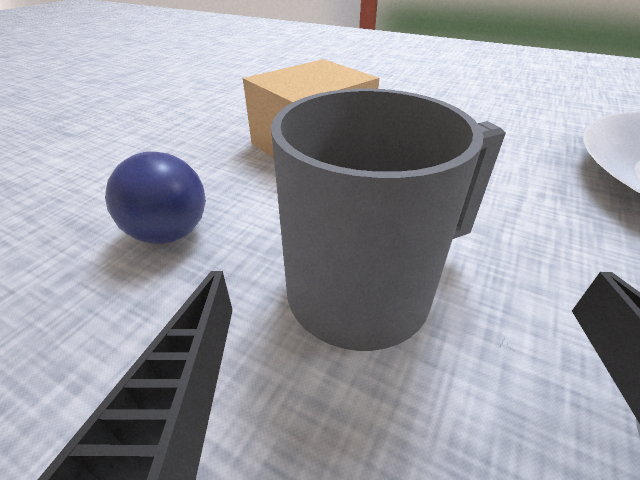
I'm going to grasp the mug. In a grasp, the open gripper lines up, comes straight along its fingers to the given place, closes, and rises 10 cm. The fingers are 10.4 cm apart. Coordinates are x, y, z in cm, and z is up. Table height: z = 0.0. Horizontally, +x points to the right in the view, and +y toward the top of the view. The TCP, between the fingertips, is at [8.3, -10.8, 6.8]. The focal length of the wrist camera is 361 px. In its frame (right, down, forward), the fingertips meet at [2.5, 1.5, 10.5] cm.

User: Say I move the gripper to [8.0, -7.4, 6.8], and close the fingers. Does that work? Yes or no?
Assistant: No

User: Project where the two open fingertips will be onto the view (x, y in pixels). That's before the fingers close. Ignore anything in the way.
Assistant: [237, 219] and [524, 219]

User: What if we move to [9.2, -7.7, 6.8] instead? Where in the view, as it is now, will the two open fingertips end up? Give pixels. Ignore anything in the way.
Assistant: [268, 224] and [559, 224]

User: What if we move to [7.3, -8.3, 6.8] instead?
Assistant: [212, 235] and [513, 235]

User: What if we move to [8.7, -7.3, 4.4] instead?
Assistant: [262, 264] and [517, 264]

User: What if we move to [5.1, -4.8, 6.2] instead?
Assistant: [182, 193] and [424, 193]

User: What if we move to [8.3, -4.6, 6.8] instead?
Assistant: [256, 179] and [503, 179]
